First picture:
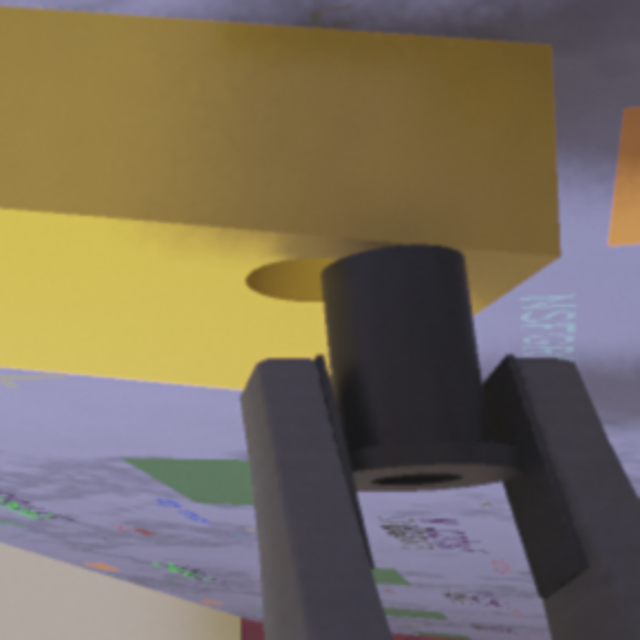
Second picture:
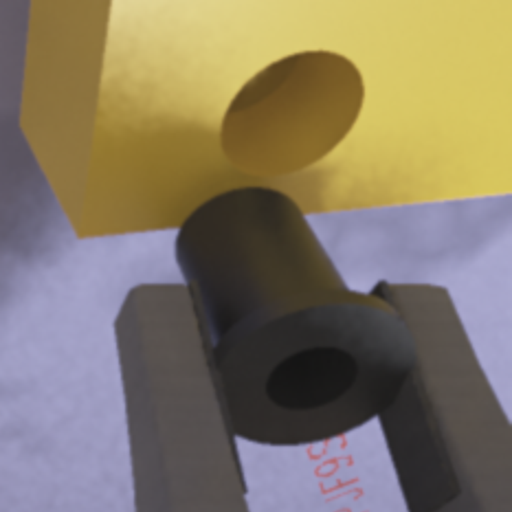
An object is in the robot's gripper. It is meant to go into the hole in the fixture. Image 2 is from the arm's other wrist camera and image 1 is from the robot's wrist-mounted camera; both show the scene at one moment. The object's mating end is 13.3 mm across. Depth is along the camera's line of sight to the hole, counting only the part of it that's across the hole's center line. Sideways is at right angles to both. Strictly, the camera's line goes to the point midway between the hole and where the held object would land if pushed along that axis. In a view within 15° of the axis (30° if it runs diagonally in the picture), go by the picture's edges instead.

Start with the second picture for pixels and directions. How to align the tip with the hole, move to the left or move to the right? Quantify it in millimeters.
11 mm right

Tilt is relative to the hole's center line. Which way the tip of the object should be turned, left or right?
It should be turned to the left.

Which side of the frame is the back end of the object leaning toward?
Left

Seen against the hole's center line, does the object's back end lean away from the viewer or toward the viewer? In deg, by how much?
4 deg toward

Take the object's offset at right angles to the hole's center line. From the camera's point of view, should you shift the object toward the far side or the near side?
The near side

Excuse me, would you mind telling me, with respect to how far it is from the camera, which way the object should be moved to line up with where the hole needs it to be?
Nearer the camera

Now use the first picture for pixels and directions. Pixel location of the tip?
(390,268)

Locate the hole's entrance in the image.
(312,281)

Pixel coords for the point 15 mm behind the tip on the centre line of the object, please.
(408,416)

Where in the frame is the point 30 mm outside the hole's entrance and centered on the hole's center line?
(306,552)

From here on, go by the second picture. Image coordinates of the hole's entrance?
(291,115)

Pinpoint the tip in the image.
(238,238)

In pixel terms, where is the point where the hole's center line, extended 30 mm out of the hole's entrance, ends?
(469,311)

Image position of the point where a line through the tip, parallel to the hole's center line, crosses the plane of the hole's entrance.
(227,223)

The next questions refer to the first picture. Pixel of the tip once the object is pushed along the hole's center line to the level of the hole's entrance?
(390,242)

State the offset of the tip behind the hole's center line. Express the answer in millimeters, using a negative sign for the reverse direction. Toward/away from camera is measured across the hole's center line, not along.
-11

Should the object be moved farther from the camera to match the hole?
Yes
